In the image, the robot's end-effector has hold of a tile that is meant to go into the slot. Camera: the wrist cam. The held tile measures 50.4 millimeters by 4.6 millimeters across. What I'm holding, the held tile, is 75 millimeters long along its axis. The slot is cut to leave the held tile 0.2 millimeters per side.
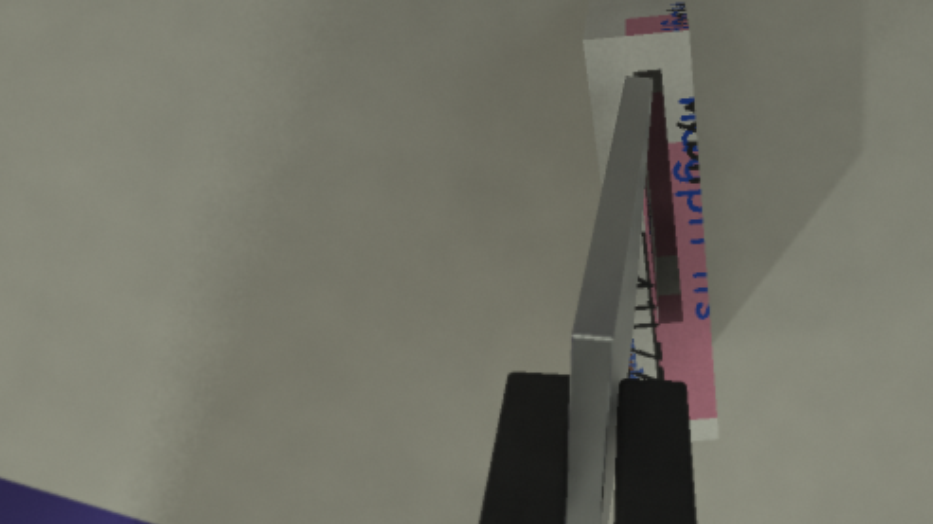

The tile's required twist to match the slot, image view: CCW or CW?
CCW
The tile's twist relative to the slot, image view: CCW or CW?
CW
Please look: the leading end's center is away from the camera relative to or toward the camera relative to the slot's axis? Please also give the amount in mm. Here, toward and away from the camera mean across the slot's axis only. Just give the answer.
2 mm toward
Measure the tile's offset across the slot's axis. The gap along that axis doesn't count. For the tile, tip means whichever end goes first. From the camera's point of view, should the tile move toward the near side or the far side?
Toward the far side.
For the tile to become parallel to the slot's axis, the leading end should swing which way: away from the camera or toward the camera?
away
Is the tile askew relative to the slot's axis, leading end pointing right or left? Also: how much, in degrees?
4° right
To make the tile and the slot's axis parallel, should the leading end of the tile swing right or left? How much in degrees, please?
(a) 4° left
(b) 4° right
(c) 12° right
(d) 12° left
a
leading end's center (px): (630, 209)
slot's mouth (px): (659, 205)
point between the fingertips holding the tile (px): (596, 397)
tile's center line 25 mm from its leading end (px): (618, 284)
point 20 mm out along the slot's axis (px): (662, 252)
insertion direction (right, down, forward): [-0.01, -0.53, 0.85]
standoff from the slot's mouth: 5 mm
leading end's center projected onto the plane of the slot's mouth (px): (630, 198)
